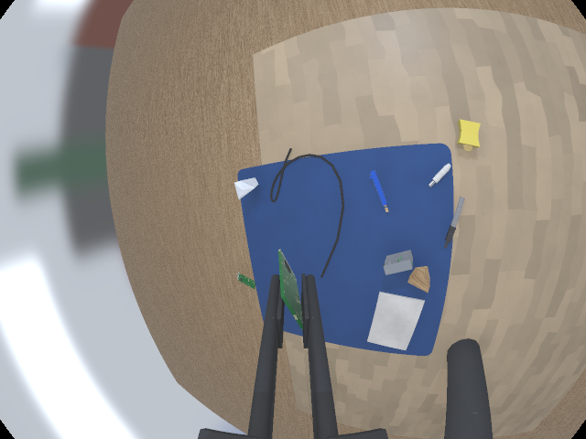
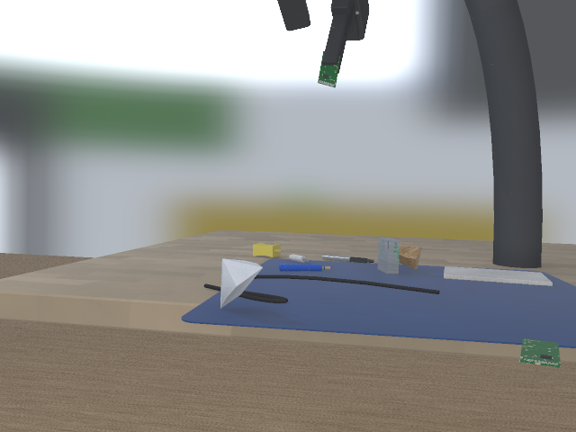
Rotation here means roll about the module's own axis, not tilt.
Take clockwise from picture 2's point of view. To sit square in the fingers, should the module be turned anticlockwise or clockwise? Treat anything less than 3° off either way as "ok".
anticlockwise

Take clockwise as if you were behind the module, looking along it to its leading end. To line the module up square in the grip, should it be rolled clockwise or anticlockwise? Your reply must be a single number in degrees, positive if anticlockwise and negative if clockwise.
-25
